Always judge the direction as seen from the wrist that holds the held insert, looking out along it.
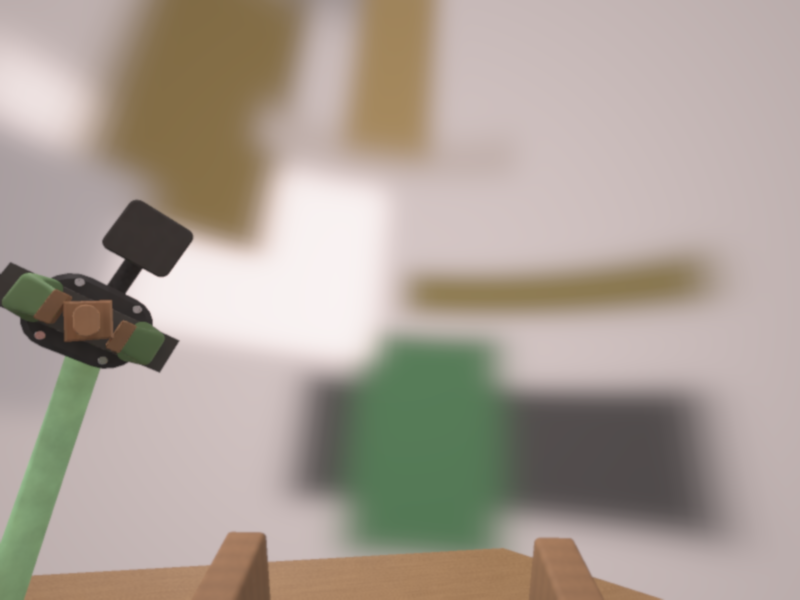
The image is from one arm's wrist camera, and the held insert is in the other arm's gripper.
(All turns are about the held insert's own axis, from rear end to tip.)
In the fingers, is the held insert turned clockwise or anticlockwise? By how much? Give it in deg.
32° clockwise

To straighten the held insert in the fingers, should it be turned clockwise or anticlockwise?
Anticlockwise
